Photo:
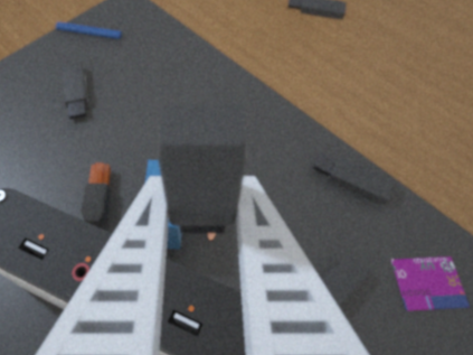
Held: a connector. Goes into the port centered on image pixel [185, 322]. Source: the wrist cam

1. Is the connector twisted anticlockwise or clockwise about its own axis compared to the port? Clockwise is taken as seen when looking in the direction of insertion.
anticlockwise
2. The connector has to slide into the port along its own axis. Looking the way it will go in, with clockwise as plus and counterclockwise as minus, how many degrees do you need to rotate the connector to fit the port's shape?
+24°
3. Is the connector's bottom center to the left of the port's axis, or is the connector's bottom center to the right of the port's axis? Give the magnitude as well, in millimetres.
right, 6.4 mm
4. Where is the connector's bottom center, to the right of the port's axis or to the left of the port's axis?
right
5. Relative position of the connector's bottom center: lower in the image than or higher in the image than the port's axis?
higher
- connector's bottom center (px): [202, 225]
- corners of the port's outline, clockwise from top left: [173, 308], [203, 323], [197, 337], [167, 322]
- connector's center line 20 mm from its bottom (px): [202, 195]
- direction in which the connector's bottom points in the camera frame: [0.00, 0.57, 0.83]
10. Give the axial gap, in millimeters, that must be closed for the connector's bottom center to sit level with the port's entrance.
Hard to tell when looking along the axis: probably 53 to 71 mm. A side view would settle it.
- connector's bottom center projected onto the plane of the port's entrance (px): [202, 281]
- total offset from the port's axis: 16.3 mm
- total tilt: 0°
